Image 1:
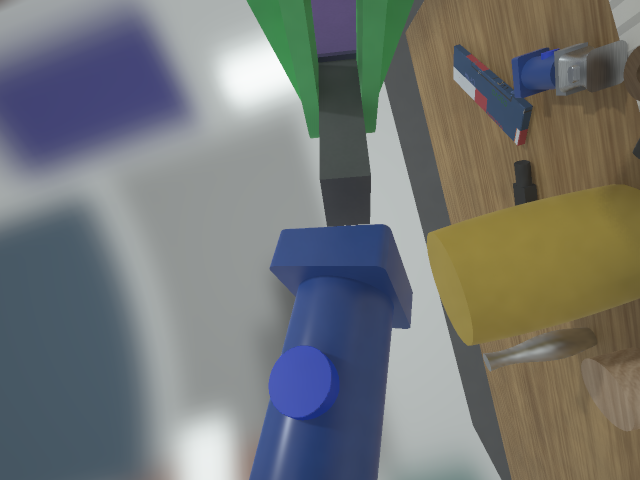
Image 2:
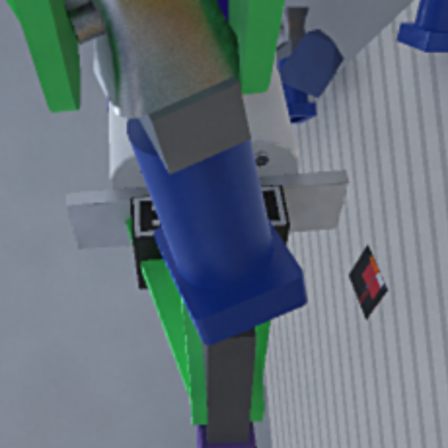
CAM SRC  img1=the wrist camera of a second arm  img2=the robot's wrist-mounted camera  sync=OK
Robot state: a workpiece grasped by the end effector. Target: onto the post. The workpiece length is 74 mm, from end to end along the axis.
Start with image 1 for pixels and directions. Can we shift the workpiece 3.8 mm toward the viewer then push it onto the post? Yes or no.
No. Swing the workpiece's rear end 12° to the right, pivoting on its leading end. Turn it 15° clockwise, as seen from its rear end. Then make that move, and guide it straight on.
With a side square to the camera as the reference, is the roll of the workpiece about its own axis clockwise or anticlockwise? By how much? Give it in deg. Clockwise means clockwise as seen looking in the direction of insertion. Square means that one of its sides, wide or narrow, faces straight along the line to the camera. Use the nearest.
Anticlockwise, 21°
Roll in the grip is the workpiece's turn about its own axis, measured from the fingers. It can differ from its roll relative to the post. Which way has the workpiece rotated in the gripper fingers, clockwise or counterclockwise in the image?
Counterclockwise
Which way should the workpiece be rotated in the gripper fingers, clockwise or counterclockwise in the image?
Clockwise
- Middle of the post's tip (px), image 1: (347, 203)
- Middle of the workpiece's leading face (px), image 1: (351, 263)
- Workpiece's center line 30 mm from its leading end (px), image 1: (325, 415)
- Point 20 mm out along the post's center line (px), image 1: (352, 281)
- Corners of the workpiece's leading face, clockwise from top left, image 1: (278, 228), (389, 222), (413, 293), (327, 291)
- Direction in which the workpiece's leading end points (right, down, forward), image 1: [0.20, -0.83, 0.52]
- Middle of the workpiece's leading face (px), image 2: (231, 279)
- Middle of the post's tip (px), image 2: (227, 308)
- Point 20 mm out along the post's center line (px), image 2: (229, 245)
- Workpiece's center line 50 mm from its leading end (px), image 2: (169, 70)
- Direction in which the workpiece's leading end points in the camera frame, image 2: [0.31, 0.61, 0.72]
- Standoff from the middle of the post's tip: 13.8 mm
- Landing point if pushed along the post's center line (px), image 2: (230, 321)
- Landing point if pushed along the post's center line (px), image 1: (348, 213)
